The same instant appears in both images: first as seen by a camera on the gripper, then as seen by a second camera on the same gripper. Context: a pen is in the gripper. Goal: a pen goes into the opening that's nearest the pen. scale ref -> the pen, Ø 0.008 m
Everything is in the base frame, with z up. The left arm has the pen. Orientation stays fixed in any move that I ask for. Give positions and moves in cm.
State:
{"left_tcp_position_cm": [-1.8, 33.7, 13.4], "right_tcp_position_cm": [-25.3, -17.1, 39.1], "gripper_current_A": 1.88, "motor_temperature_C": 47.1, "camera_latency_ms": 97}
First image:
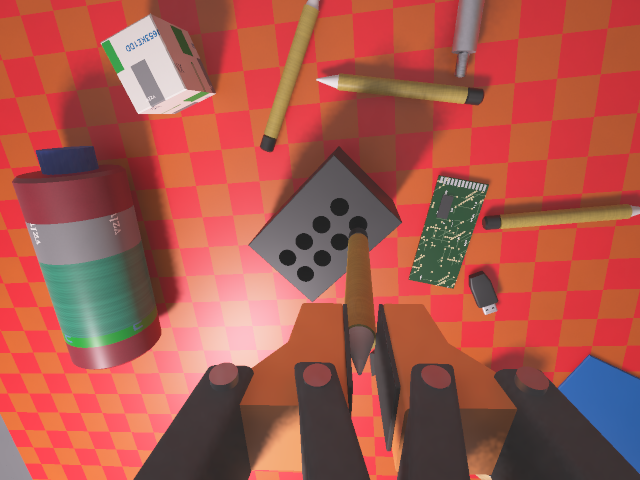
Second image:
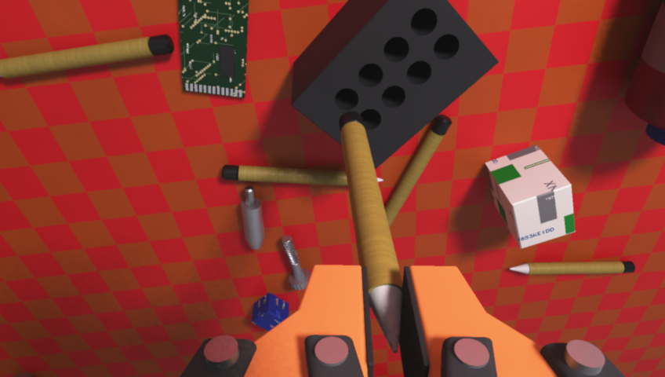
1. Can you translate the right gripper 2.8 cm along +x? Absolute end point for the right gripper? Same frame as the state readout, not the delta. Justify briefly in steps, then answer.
Now at [-25.3, -17.1, 39.1]
Move by [2.8, 0.0, 0.0]
x: -25.3 + 2.8 = -22.5
y: -17.1 + 0.0 = -17.1
z: 39.1 + 0.0 = 39.1
Answer: [-22.5, -17.1, 39.1]
